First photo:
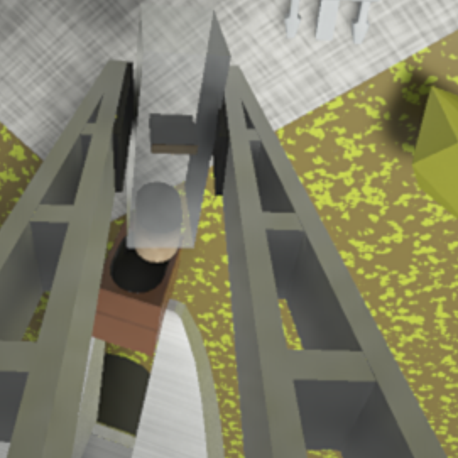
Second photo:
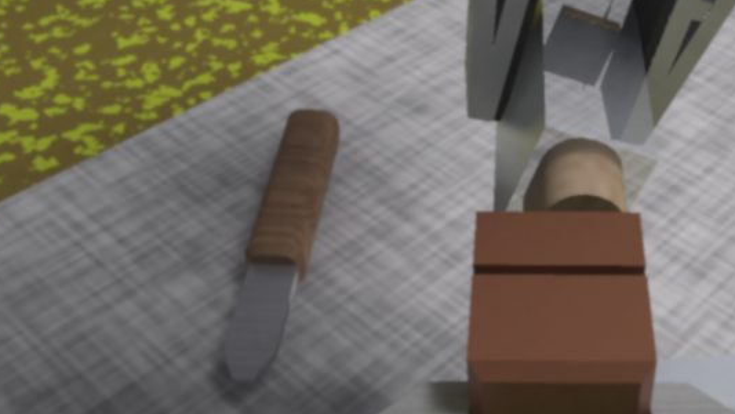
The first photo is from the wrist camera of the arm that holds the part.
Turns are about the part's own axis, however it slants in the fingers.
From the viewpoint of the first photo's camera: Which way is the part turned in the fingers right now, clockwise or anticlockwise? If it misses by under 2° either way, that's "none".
anticlockwise
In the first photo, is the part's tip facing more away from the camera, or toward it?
away
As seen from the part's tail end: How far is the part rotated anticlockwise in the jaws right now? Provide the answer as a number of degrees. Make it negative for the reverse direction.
6
